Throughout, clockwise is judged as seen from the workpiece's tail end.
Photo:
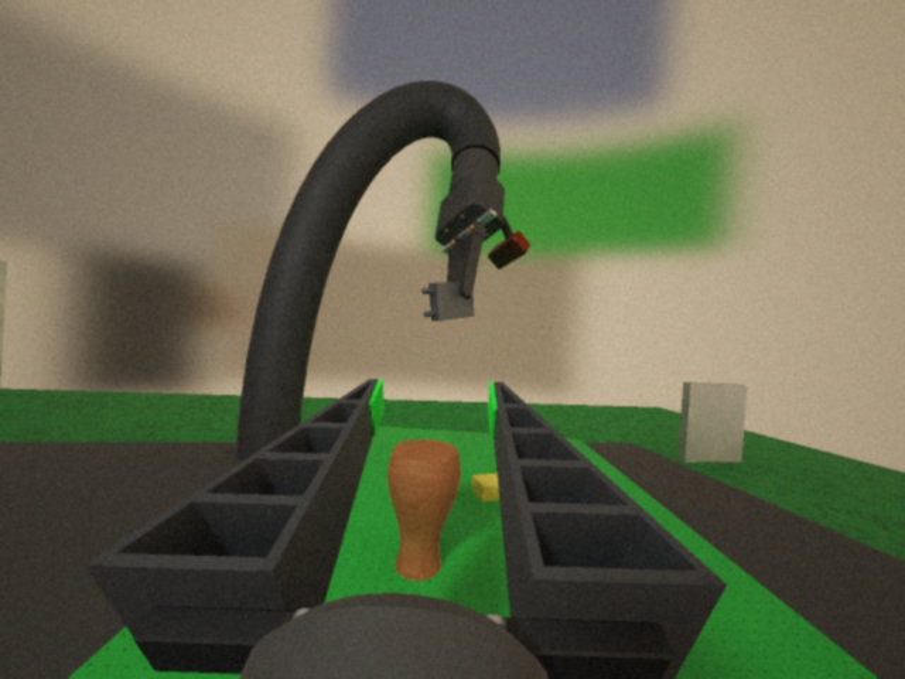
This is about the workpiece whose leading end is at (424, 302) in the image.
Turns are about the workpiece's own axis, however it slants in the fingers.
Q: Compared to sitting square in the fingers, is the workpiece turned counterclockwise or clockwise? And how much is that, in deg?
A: Counterclockwise, 20°
